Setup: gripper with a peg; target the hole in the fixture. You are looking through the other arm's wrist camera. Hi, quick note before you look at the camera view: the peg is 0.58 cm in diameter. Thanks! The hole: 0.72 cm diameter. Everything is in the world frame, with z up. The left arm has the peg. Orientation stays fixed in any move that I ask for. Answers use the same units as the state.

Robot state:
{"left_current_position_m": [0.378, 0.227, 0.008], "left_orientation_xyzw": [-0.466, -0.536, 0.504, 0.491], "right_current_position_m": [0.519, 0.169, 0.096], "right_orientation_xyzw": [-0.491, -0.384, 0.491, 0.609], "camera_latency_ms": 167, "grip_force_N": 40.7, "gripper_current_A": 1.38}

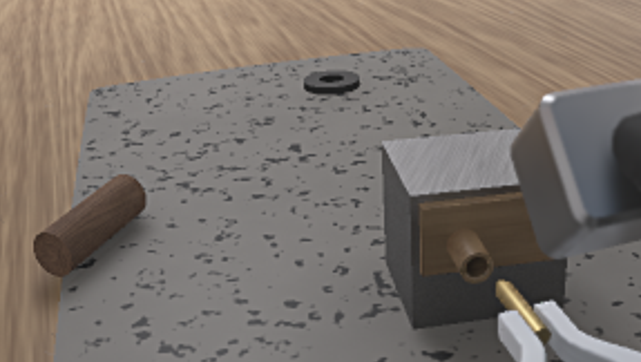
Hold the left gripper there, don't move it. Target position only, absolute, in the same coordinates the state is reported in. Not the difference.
[0.378, 0.227, 0.008]
